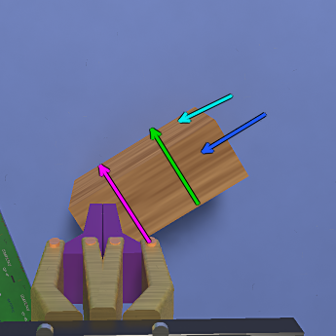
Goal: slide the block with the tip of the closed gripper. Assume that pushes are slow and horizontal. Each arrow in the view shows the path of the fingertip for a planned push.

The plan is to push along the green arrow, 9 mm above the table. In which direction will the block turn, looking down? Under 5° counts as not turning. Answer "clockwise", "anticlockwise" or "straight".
anticlockwise

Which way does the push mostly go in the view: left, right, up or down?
up

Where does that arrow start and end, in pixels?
From (197, 203) to (152, 129)
